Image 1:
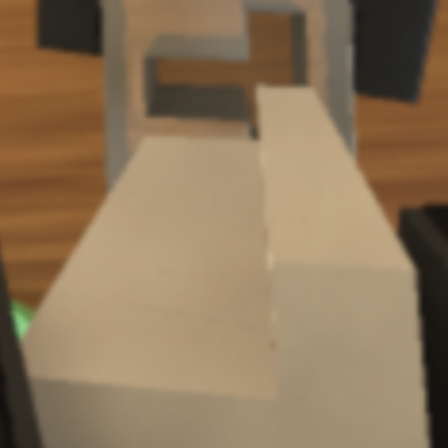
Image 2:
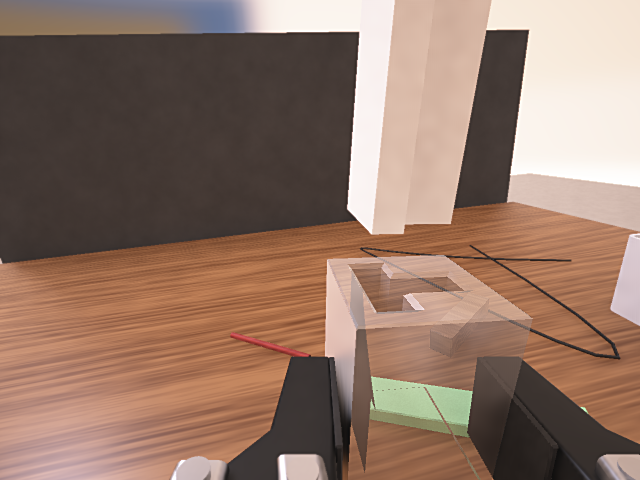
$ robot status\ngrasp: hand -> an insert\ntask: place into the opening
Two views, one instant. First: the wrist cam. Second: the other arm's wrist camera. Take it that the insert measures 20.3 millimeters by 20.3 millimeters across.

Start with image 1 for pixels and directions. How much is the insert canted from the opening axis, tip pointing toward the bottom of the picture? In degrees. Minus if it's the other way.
1.7

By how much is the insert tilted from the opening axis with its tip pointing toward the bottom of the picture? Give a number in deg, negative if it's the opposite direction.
1.7

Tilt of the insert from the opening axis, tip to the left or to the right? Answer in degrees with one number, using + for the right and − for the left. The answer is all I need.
1.2

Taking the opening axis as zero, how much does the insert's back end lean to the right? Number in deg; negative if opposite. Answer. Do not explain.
-1.2

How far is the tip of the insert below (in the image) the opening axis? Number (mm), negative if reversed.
8

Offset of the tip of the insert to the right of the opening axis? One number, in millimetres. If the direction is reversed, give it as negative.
0

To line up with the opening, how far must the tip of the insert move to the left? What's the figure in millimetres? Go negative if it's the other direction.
0
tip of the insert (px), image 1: (230, 168)
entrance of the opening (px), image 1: (225, 91)
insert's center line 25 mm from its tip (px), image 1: (227, 203)
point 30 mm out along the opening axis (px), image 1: (227, 123)
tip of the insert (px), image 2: (401, 219)
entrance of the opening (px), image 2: (410, 282)
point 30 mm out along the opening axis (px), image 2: (427, 136)
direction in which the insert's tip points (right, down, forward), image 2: [-0.03, 0.94, 0.34]
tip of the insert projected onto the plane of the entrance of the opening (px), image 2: (396, 267)
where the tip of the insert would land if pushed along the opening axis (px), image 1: (229, 152)

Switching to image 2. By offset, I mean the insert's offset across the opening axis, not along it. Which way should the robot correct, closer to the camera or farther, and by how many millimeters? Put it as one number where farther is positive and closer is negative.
-7 mm

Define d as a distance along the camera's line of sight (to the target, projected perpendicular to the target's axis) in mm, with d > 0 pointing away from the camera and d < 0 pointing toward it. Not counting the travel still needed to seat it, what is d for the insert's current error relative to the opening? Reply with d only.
7
